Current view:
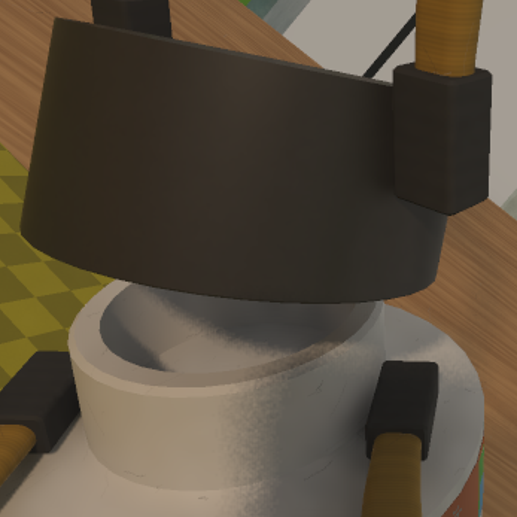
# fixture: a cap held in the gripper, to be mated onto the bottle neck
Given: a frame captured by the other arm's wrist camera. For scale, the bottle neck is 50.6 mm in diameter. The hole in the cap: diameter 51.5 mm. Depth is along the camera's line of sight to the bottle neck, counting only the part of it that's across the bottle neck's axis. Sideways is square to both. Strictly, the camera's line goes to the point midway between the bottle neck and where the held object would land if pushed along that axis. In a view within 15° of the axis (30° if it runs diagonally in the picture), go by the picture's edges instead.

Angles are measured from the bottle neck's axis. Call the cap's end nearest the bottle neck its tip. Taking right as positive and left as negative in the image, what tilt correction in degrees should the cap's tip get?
15°

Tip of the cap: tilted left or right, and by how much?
Left by 15°

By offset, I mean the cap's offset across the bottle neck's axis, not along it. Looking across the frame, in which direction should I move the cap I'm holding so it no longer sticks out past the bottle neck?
To the left.

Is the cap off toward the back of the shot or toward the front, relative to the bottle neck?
Toward the front

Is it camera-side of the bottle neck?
Yes.

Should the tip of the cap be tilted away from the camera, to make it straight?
Yes
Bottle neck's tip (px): (235, 301)
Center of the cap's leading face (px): (247, 246)
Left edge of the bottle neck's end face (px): (75, 325)
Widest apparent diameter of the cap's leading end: 418 px
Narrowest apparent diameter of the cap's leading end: 89 px
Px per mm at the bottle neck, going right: 6.2
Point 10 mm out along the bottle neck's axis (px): (229, 251)
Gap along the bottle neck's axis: 19.9 mm
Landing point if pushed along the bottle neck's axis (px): (258, 360)
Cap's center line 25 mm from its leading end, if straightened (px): (231, 83)
